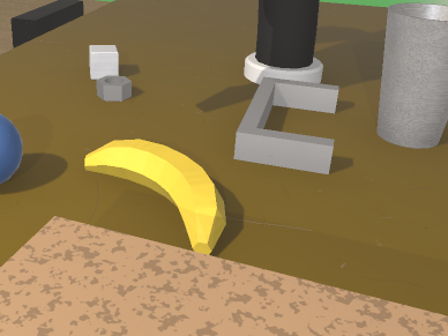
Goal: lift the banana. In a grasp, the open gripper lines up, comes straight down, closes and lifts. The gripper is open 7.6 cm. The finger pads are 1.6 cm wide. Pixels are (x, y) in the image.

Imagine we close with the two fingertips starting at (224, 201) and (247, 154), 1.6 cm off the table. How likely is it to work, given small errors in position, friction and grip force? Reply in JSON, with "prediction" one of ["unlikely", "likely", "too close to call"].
{"prediction": "unlikely"}
